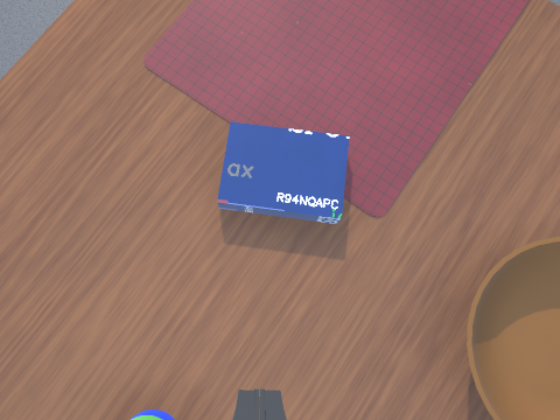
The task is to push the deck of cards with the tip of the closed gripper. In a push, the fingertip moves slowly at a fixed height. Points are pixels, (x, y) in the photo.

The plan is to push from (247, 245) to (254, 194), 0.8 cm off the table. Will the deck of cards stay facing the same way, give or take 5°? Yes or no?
No

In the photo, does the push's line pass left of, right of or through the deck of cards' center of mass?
Left of it

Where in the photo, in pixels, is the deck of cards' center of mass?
(283, 172)

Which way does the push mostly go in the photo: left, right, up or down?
up
